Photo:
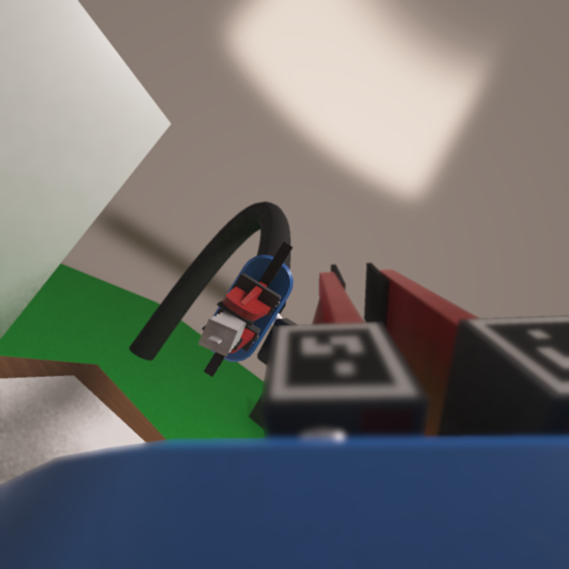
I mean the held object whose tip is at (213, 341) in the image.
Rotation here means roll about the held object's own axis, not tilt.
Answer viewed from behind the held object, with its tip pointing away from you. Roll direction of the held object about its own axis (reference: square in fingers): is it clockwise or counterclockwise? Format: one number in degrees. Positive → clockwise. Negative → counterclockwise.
9
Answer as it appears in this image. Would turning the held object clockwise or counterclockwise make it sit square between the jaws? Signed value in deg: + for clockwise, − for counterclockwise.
9
